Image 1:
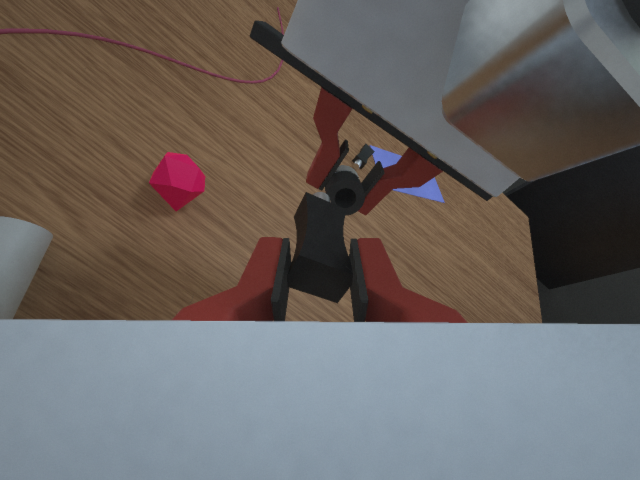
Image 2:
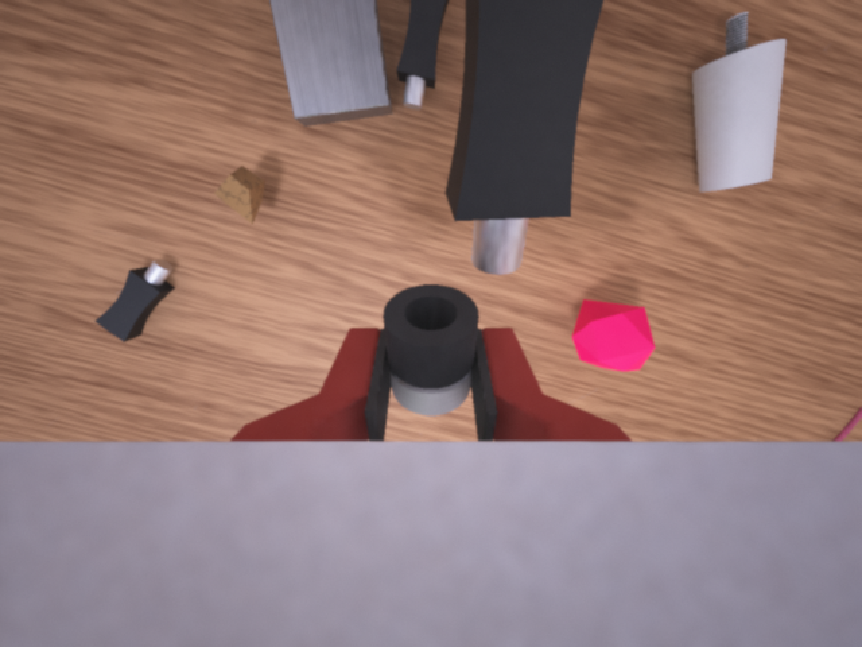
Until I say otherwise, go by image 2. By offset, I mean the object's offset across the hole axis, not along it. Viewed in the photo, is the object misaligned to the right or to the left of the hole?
Right
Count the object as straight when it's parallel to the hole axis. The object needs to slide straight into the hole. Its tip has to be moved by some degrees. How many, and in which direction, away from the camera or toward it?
2 degrees, away from the camera.
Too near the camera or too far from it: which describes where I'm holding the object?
Too far from it.
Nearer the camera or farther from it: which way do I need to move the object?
Nearer the camera.
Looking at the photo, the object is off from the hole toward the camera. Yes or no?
No
